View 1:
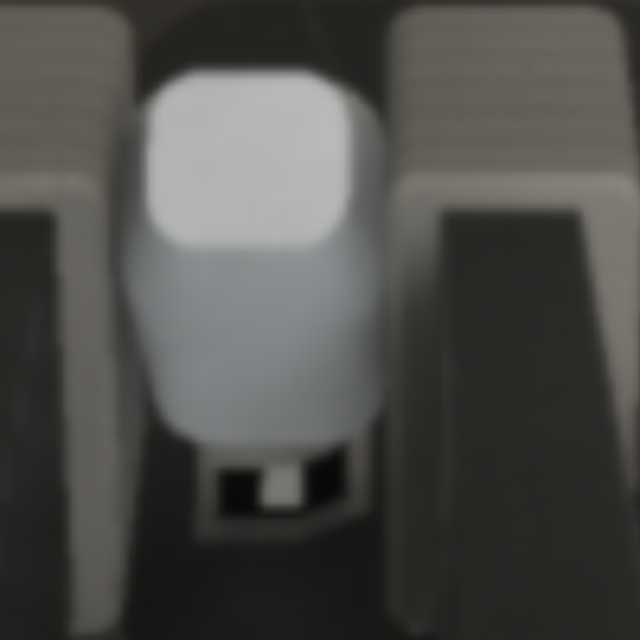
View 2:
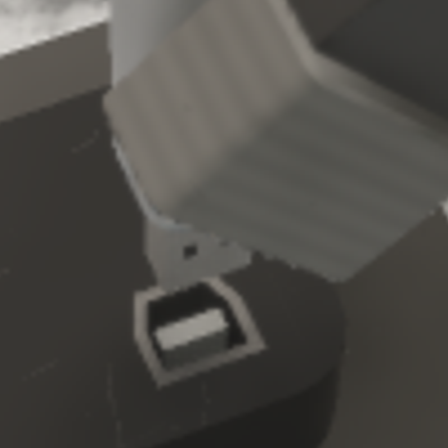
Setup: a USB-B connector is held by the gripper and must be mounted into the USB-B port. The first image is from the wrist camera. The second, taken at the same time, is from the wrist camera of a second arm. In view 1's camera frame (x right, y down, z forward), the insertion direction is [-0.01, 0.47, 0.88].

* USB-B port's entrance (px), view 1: (282, 447)
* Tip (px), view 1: (277, 394)
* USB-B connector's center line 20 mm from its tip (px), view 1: (265, 299)
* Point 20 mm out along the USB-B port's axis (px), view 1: (274, 364)
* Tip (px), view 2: (192, 247)
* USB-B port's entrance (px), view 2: (191, 324)
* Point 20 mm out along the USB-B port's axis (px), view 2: (192, 201)
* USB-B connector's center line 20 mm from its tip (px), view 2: (194, 107)
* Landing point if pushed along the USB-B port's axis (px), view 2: (191, 324)
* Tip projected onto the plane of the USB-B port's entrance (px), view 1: (282, 447)
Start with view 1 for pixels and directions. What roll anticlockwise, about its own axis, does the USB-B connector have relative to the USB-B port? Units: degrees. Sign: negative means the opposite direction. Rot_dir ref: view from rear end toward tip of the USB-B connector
0
